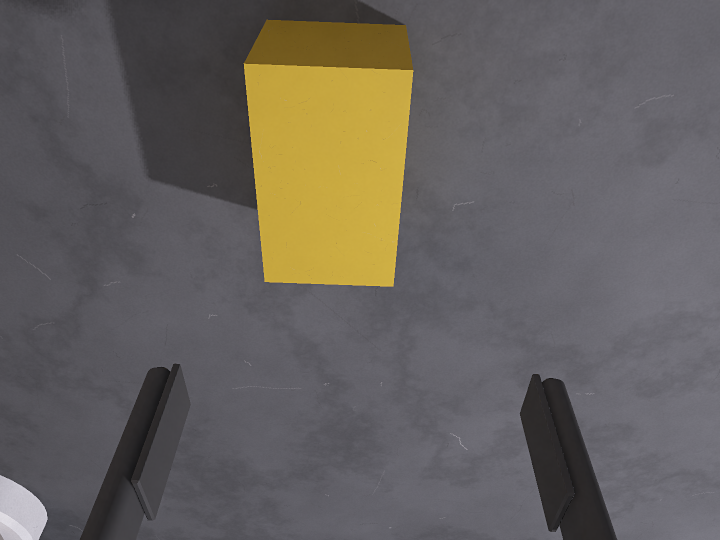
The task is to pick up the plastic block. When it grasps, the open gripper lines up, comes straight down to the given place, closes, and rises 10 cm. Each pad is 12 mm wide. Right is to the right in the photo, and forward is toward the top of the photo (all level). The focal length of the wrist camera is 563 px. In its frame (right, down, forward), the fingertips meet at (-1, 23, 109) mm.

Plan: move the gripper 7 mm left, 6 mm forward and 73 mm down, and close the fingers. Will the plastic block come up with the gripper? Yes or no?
Yes

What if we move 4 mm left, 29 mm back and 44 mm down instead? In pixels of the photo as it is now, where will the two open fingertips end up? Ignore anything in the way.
(231, 327) and (460, 334)

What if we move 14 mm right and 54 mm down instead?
(288, 227) and (533, 234)
